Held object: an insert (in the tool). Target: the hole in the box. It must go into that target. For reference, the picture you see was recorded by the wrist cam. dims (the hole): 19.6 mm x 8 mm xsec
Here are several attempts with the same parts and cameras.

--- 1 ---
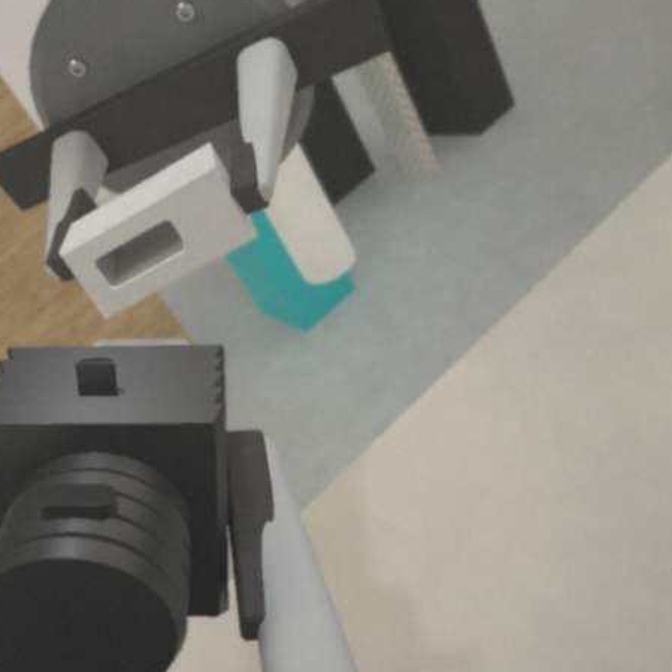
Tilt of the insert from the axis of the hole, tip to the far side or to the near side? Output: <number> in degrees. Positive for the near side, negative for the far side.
-5

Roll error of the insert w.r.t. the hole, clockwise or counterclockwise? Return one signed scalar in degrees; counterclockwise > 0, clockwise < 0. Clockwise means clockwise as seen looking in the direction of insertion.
-28

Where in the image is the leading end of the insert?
(142, 354)

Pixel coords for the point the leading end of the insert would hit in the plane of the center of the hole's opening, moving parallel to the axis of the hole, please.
(147, 304)

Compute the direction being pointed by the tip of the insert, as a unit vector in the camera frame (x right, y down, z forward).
[0.05, -0.34, 0.94]

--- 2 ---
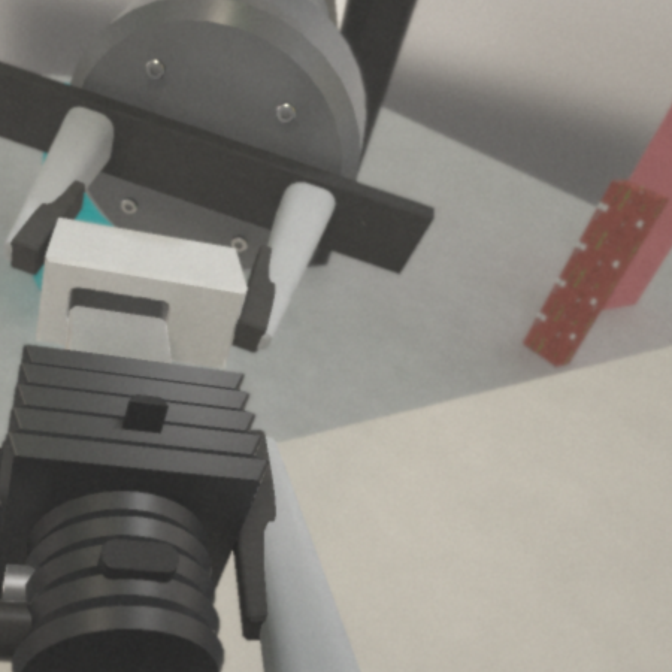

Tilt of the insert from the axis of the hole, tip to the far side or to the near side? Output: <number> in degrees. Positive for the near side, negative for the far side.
4

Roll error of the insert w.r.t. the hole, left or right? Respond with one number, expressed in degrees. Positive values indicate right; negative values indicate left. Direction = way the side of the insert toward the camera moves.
1

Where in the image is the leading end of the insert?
(116, 326)

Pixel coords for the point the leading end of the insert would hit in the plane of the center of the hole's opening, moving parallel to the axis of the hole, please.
(117, 314)

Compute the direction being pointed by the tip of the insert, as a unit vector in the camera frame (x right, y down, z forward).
[-0.09, -0.52, 0.85]
